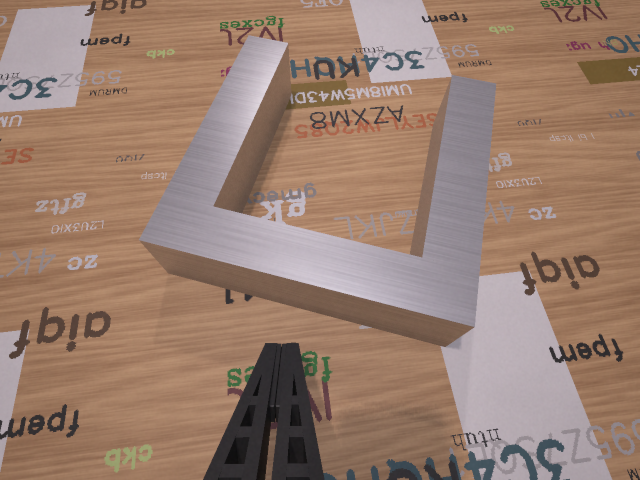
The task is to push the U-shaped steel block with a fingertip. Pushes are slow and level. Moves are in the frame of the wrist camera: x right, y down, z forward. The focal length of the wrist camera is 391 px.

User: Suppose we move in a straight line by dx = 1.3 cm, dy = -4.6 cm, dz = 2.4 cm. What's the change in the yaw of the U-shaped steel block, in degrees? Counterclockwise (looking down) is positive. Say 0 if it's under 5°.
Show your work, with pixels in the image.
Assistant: The push goes from [282, 350] to [322, 213].
In the image, it goes mostly up.
The center of mass is at [330, 197].
The push's line passes through the center of mass.
Pushing up, through the center of mass, slides it with almost no turn.
Answer: 0
